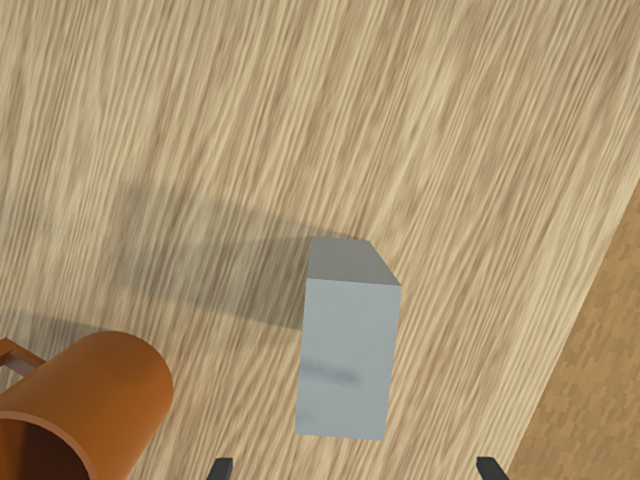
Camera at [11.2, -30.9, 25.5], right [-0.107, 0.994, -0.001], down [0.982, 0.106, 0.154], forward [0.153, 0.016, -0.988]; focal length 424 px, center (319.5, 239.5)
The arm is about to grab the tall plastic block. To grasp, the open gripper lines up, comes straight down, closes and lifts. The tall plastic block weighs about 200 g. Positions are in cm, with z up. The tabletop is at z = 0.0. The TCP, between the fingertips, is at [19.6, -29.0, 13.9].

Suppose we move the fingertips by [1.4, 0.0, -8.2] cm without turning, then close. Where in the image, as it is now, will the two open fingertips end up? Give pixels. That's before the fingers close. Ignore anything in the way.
[265, 375] and [412, 375]

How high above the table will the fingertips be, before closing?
5.7 cm

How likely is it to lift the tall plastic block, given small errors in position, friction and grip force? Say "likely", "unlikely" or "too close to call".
too close to call

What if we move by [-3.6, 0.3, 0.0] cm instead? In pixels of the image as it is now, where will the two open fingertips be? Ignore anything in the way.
[254, 351] and [508, 351]

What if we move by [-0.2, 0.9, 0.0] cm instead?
[263, 458] and [506, 458]

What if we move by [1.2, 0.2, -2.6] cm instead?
[250, 443] and [450, 443]

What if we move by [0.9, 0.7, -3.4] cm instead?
[267, 425] and [458, 424]

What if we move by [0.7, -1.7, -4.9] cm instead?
[214, 395] and [389, 394]

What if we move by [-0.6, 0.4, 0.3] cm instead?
[247, 452] and [498, 451]

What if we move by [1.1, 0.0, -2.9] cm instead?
[246, 436] and [443, 435]
